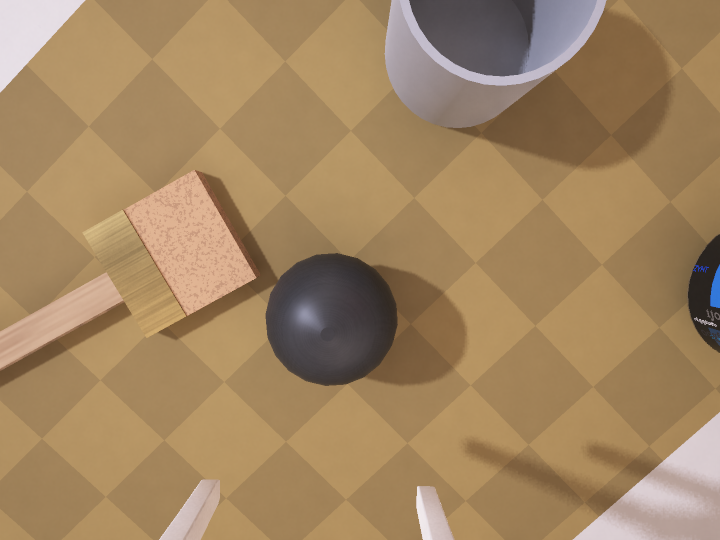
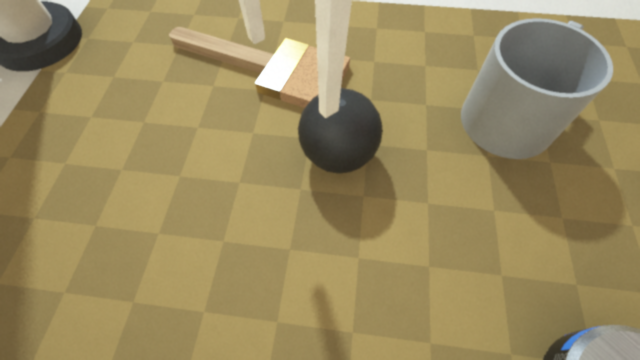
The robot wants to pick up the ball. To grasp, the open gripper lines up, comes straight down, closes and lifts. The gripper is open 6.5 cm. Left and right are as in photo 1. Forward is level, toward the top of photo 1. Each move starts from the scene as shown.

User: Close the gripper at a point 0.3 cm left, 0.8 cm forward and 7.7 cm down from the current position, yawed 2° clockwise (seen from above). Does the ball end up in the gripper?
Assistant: No.

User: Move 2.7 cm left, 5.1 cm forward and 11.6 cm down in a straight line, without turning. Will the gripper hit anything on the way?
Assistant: Yes

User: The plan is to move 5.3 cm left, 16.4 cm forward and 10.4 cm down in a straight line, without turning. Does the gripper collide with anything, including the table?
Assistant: No.

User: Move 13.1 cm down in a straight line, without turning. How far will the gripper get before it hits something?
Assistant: About 12.0 cm

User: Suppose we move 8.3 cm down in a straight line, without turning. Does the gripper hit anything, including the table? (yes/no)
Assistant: no
